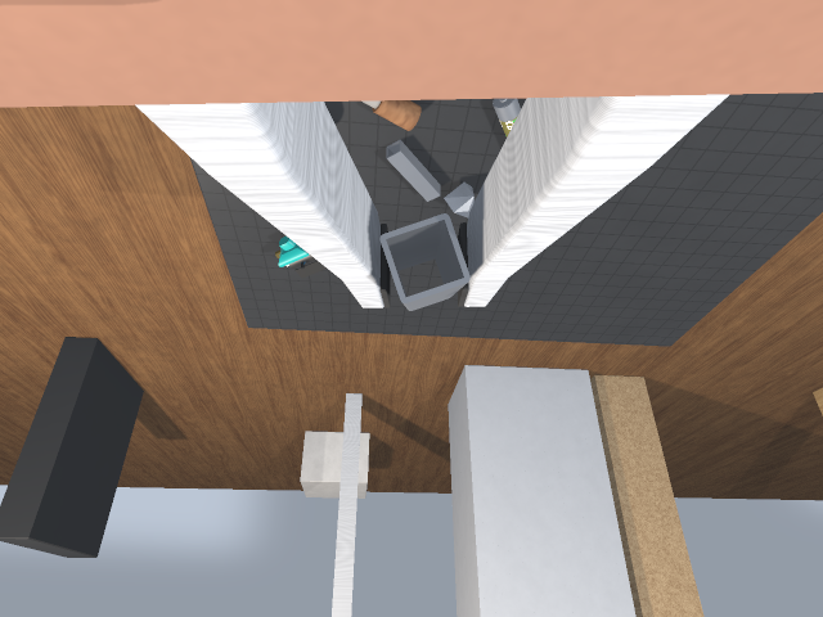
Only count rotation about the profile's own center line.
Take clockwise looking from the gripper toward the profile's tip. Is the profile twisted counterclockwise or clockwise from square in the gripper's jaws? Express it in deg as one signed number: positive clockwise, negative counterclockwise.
-18.0

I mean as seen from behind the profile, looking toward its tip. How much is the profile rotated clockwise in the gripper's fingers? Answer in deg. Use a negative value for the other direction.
-18.0

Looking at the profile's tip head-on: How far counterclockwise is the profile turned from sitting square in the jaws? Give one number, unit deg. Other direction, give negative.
-18.0

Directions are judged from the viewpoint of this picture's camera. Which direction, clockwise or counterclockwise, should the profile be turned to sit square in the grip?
Clockwise
